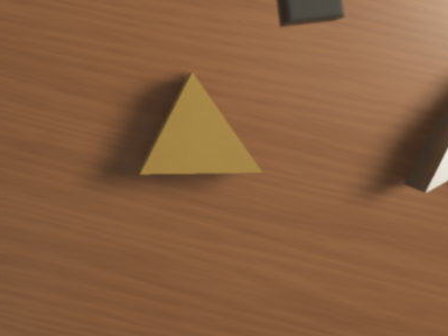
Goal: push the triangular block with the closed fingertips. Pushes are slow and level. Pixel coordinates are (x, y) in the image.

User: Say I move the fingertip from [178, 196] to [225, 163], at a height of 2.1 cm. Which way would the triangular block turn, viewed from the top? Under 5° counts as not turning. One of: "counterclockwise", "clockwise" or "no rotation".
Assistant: counterclockwise
